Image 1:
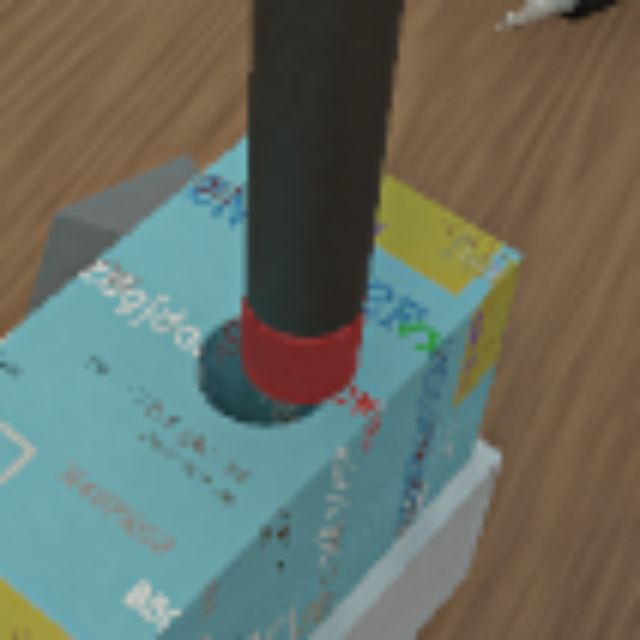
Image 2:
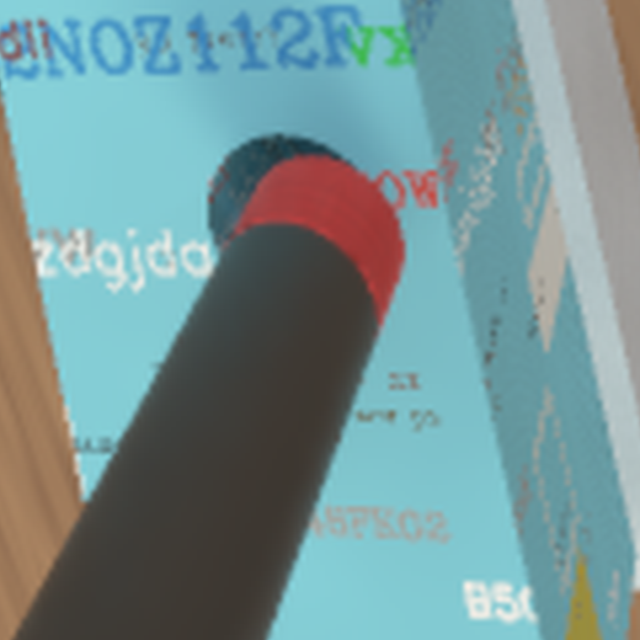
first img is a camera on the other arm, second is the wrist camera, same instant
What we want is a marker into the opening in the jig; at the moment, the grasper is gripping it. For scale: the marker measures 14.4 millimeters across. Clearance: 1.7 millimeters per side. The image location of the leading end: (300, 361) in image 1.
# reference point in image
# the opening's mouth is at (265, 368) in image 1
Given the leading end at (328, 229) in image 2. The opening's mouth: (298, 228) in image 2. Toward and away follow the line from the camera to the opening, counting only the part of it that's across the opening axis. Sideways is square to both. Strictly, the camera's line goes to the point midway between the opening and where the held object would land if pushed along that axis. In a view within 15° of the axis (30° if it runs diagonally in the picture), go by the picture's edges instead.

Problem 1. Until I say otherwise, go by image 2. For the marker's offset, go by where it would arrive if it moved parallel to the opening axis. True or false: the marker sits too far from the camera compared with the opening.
False
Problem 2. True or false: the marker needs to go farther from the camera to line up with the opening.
True
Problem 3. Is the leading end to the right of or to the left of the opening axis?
Right
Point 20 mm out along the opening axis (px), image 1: (270, 266)
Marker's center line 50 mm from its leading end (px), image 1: (323, 58)
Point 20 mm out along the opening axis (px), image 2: (246, 334)
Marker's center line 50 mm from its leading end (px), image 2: (181, 554)
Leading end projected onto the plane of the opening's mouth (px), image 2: (336, 212)
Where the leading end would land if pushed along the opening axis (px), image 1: (298, 377)
